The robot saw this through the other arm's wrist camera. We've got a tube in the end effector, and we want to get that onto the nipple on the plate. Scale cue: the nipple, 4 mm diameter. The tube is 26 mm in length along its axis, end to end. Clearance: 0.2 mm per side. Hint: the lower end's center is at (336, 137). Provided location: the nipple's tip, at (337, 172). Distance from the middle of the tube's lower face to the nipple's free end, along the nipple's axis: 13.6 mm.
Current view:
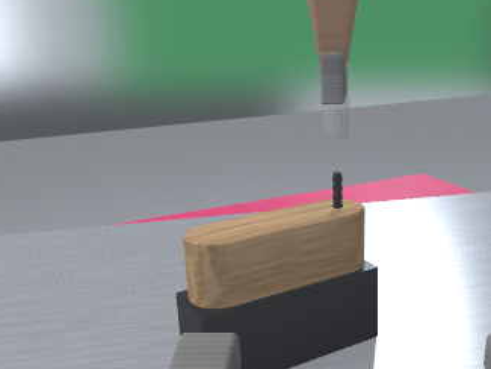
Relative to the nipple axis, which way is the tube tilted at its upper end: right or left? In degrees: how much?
0°

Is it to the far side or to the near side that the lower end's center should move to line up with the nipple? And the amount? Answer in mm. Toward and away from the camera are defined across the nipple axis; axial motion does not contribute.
Hard to tell from this view: somewhere between 3 mm to the near side and 7 mm to the far side. A closer look or another angle would help.

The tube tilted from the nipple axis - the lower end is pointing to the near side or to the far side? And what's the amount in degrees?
0°

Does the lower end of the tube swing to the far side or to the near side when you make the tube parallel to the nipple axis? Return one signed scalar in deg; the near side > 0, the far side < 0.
0

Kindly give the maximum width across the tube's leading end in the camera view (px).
24

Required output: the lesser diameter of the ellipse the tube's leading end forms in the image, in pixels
5

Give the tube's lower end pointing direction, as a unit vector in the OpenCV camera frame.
[0.01, 0.94, 0.33]

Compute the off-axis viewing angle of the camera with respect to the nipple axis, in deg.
75

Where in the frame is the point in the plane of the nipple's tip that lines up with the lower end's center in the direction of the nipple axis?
(337, 172)

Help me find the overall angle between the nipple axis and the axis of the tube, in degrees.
0
